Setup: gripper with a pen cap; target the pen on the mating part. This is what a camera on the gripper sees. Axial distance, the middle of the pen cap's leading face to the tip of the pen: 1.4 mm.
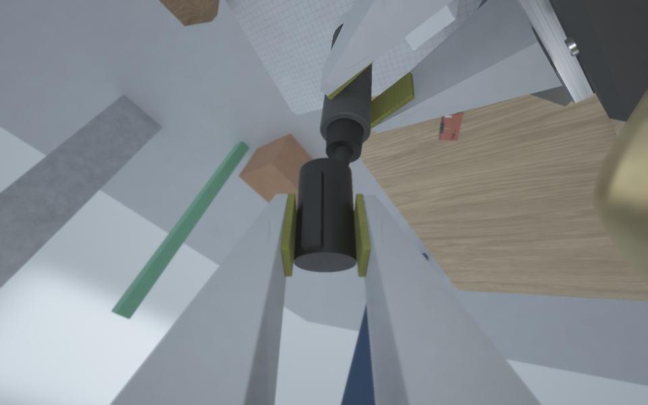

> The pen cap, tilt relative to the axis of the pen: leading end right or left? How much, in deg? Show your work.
Leading end at (325, 174)
30 mm back along its center line: (325, 246)
If it were straight, that would be at (317, 246)
The difference has a component of 8.2 px right
At about 2.96 px/mm, that's 8.2 / 2.96 = 2.8 mm
Its back end leans asin(2.8 / 30) = 5° that way, so its leading end points left
Answer: Left, 5°
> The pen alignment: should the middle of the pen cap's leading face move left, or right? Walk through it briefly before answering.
Leading end at (325, 174), pen at (342, 167)
Gap along the axis ≈ 1.4 mm
Pushed straight on, it lands at (325, 171)
Its miss has a component of 15.9 px left
Scale that way ≈ 2.59 px/mm
Offset = 15.9 / 2.59 = 6.1 mm
Answer: Right
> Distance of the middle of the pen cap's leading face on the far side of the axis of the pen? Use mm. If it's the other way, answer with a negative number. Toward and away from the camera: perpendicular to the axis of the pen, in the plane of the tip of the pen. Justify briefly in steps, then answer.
Leading end at (325, 174), pen at (342, 167)
Gap along the axis ≈ 1.4 mm
Pushed straight on, it lands at (325, 171)
Its miss has a component of 5.4 px away from the camera
Scale that way ≈ 1.53 px/mm
Offset = 5.4 / 1.53 = 3.5 mm
Answer: 3.5
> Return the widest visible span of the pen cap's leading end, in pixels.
52 px
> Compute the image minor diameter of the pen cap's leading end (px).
31 px
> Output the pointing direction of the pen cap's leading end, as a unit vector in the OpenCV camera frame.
[0.00, -0.86, 0.50]
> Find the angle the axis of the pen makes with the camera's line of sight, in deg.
53°
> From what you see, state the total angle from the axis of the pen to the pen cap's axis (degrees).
5°
